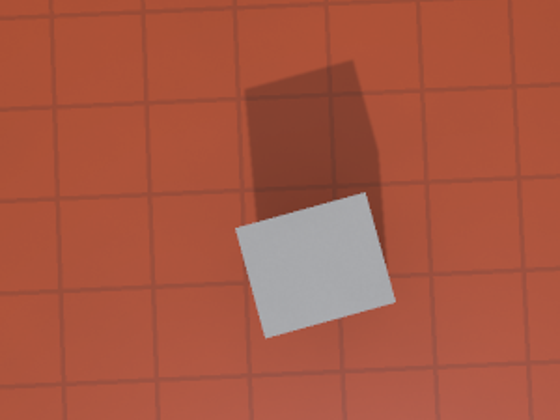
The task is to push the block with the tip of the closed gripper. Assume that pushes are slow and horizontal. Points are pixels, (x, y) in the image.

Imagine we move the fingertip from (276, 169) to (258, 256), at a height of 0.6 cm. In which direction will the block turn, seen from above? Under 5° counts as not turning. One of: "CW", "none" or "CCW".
CCW
